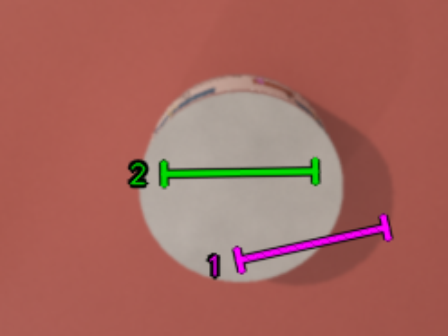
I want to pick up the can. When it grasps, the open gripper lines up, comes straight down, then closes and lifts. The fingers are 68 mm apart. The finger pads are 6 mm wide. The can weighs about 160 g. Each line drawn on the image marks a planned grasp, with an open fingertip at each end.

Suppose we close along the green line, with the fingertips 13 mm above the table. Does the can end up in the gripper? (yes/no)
no
